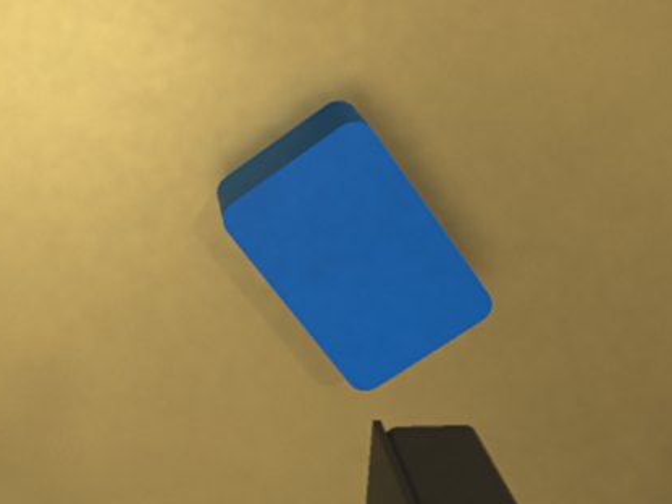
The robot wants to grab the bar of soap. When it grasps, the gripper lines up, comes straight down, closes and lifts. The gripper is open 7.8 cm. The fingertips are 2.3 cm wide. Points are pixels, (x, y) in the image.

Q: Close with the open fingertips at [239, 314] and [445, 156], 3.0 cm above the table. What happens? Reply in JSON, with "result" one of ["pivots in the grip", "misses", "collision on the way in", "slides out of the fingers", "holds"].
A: {"result": "misses"}
